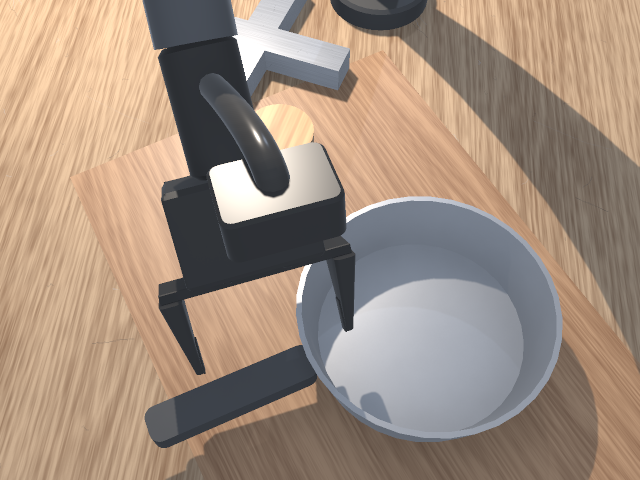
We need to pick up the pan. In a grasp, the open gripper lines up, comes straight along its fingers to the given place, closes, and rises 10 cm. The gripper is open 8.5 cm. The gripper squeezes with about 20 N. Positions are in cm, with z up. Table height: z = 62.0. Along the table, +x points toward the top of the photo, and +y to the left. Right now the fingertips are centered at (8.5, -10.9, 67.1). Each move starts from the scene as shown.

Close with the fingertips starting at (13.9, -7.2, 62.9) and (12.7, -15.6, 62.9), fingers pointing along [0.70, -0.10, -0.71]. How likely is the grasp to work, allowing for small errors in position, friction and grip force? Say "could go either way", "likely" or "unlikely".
unlikely

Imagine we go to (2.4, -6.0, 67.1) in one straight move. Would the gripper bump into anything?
No
